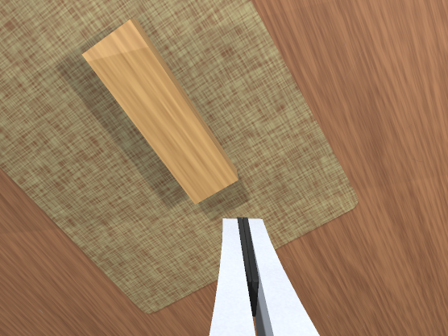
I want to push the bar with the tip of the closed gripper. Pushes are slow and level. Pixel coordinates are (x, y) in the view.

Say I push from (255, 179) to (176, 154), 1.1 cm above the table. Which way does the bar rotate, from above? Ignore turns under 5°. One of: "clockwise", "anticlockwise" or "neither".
clockwise
